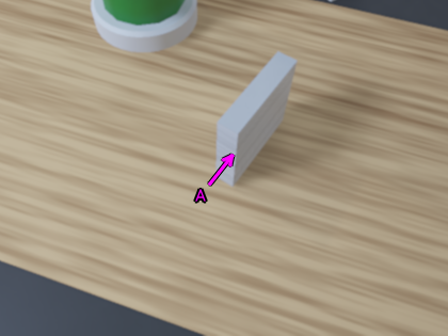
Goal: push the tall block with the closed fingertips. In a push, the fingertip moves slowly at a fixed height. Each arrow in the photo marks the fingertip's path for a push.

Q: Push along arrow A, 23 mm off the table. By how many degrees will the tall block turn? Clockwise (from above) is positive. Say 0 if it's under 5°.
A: 0
